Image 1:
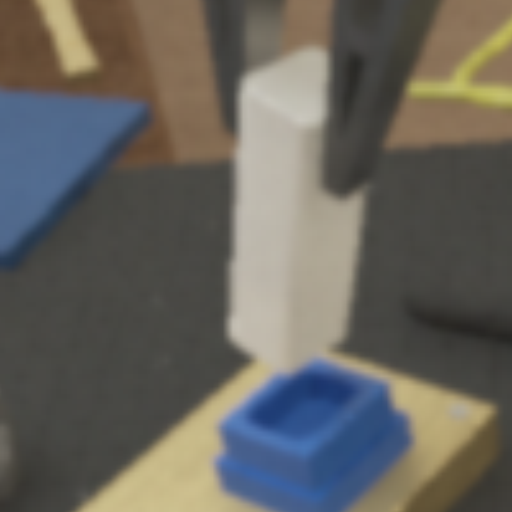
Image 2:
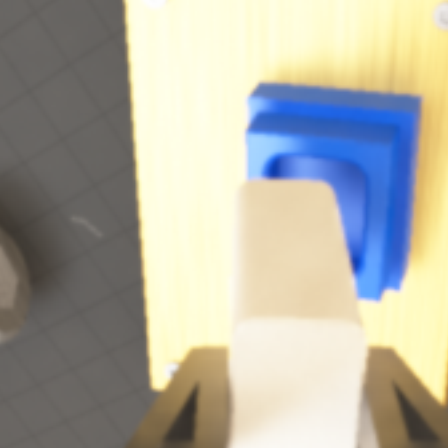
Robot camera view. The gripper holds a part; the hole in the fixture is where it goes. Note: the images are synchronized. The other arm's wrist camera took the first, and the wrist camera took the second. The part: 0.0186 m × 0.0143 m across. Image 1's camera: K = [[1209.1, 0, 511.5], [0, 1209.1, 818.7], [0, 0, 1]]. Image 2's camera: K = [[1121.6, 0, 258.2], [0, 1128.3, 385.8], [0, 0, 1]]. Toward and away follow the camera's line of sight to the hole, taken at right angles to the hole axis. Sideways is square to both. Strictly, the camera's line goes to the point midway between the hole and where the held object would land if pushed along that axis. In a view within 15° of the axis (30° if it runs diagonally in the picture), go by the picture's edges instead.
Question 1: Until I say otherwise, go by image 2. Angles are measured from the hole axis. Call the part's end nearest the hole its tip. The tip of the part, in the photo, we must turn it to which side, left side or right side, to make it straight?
right
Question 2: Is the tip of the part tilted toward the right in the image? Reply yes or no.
no
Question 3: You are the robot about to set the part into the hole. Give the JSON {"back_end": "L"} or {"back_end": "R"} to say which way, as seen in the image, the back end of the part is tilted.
{"back_end": "R"}
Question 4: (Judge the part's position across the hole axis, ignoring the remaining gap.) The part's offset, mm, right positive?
-2.6 mm
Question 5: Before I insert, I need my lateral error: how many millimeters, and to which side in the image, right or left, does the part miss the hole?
2.6 mm, left
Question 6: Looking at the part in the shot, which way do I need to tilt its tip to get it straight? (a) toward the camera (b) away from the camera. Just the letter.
a
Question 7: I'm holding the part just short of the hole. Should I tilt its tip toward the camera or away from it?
Toward the camera.
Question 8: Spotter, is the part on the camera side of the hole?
Yes
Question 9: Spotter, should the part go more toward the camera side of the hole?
No
